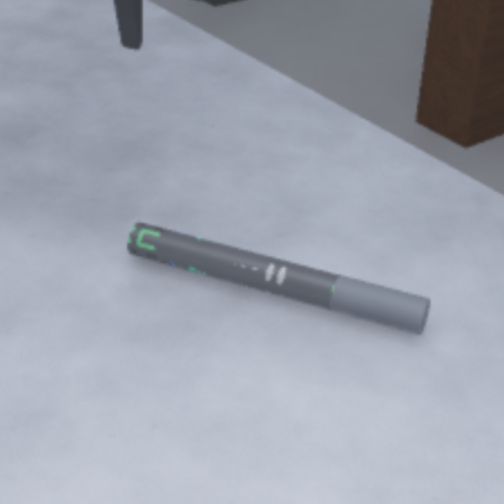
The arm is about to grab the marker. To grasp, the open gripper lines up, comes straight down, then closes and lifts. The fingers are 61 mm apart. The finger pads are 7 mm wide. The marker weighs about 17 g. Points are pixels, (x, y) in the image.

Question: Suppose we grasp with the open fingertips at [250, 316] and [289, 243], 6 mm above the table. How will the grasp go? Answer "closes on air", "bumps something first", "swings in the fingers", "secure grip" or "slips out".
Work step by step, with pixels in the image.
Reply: Way in: clear.
The fingers overlap it by 10 mm from their tips.
Width at the pads: 15 mm
Once gripped, the pads press on it head-on.
Weight: about 17 g
Center of mass: [273, 275], 1 mm horizontally from the middle of where it's gripped
The pads can hold that.
Answer: secure grip
